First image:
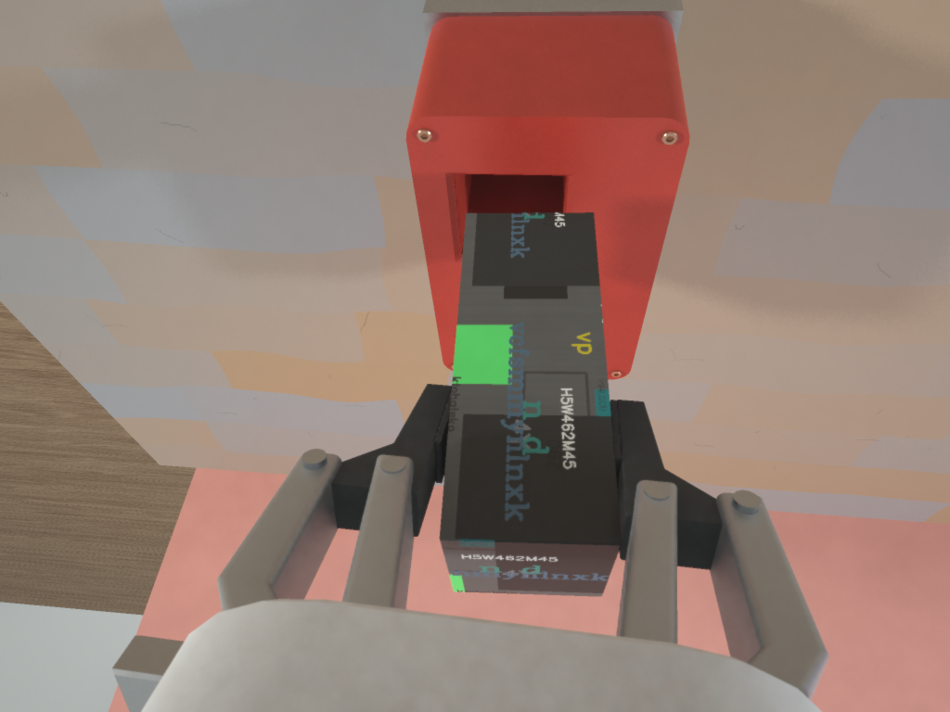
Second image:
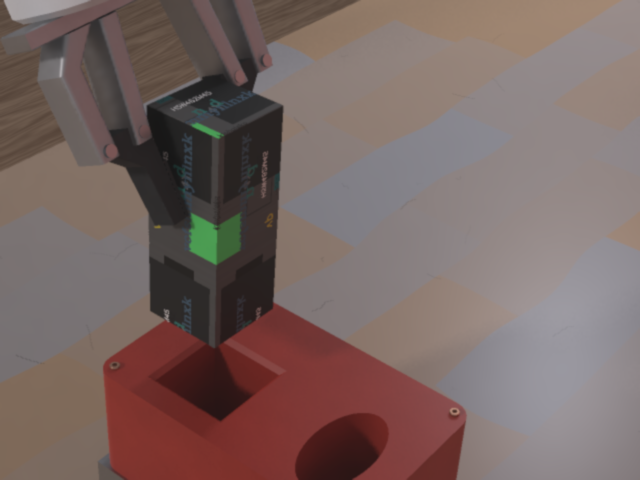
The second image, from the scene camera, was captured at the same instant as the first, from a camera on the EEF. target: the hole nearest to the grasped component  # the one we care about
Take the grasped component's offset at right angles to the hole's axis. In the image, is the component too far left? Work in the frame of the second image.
Yes
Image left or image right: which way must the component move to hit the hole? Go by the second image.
Image right
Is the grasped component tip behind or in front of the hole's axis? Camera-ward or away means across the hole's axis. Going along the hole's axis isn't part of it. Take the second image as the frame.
behind
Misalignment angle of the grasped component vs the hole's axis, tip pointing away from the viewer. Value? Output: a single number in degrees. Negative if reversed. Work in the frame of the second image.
-2.3
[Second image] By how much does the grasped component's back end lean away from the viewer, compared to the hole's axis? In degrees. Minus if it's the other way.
+2.3
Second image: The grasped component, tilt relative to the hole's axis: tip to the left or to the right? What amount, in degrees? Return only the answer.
left, 1.0°
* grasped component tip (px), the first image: (528, 257)
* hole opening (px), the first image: (510, 222)
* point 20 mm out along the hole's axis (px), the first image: (506, 270)
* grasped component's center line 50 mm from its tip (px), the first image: (528, 412)
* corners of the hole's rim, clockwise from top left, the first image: (452, 178), (568, 180), (562, 261), (460, 258)
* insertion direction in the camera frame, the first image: [0.09, -0.82, 0.56]
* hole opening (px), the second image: (217, 373)
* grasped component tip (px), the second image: (212, 310)
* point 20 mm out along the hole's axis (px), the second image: (217, 333)
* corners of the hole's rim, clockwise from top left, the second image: (155, 376), (214, 333), (279, 371), (220, 417)
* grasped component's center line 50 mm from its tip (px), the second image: (213, 197)
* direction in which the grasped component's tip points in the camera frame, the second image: [-0.06, 0.83, 0.55]
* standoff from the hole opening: 22.6 mm
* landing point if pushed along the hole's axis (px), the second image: (212, 355)
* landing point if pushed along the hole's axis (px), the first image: (531, 201)
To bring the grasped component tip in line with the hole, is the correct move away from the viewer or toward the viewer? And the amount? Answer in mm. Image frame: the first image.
away, 8.9 mm
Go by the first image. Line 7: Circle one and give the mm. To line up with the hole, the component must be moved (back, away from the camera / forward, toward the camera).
Back, away from the camera, 8.9 mm
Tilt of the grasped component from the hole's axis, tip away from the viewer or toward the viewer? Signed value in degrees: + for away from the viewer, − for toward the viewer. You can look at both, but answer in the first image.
+0.9
